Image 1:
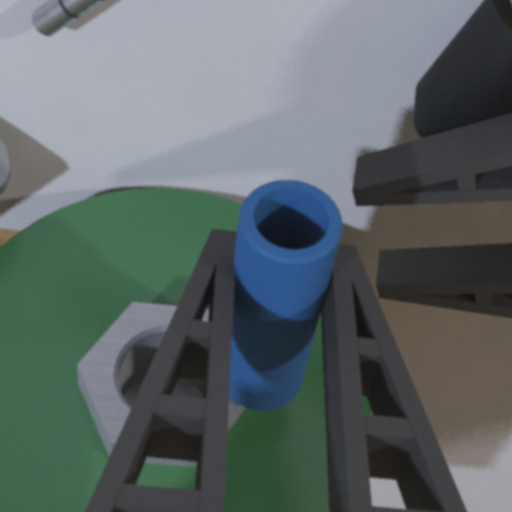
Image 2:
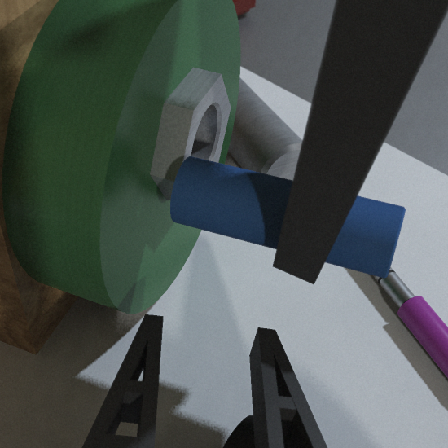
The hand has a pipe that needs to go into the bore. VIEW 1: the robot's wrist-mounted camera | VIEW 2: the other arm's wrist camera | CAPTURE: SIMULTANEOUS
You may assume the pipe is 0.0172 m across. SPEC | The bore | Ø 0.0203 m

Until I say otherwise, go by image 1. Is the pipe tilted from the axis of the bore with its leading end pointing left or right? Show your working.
Leading end at [261, 372]
50 mm back along its center line: [289, 230]
If it were straight, that would be at [297, 225]
The difference has a component of 8.1 px left
At about 5.94 px/mm, that's 8.1 / 5.94 = 1.4 mm
Its back end leans asin(1.4 / 50) = 2° that way, so its leading end points right
So: right
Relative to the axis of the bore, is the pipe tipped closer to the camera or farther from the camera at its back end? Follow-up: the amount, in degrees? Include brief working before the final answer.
If it were straight, the pipe would be seen about 29° from end-on
It's seen about 28° from end-on
Its back end leans 29 - 28 = 1° closer to the camera, so its leading end points farther from the camera
So: 1° closer
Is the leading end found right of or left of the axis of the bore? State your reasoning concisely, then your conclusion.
Leading end at [261, 372], bore at [167, 372]
Gap along the axis ≈ 1.8 mm
Pushed straight in, it lands at [260, 376]
Its miss has a component of 92.8 px right
Scale that way ≈ 4.8 px/mm
Offset = 92.8 / 4.8 = 19.3 mm
So: right
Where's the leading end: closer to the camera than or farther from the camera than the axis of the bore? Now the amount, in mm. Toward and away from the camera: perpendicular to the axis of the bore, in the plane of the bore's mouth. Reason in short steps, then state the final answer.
Image 1: leading end at [261, 372], bore at [167, 372]
Image 2: leading end at [183, 189], bore at [206, 142]
Let g be the gap along the axis, d the offset away from image 1's camera, and s the offset to the right in image 1
s ≈ 19.3 mm
In image 1 it looks 1.3 mm out along the axis: 0.48 g + 0.87 d - 0.09 s = 1.3
In image 2 it looks -2.6 mm out along the axis: 0.96 g + 0.16 d - 0.24 s = -2.6
Solving: g = 1.7 mm, d = 2.6 mm
So: 2.6 mm farther
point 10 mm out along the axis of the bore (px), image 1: [169, 347]
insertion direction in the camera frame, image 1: [-0.13, 0.68, 0.72]
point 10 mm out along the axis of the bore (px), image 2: [240, 151]
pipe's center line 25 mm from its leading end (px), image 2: [278, 213]
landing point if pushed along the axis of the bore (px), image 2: [177, 187]
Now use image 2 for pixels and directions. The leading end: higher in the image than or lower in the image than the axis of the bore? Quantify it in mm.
13.5 mm lower
